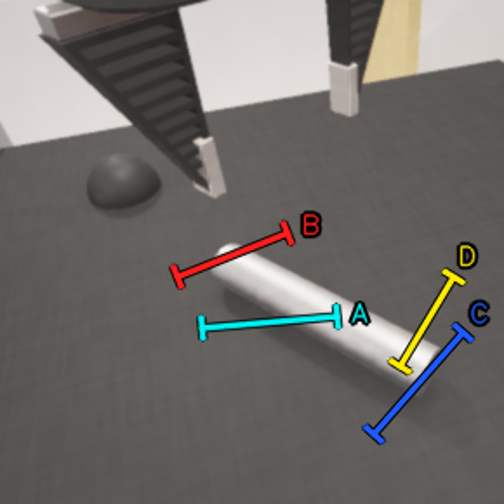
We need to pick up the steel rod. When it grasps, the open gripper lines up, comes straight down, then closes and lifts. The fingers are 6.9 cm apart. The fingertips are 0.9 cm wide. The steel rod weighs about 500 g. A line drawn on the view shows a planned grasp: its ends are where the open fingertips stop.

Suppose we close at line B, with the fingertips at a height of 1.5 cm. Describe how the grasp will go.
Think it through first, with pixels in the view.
Open fingertips: (177, 276) and (287, 233)
Way in: clear.
The fingers overlap it by 1.0 cm from their tips.
They meet a corner or a slope.
That's too steep for friction to hold.
Answer: It slips out as the fingers close.
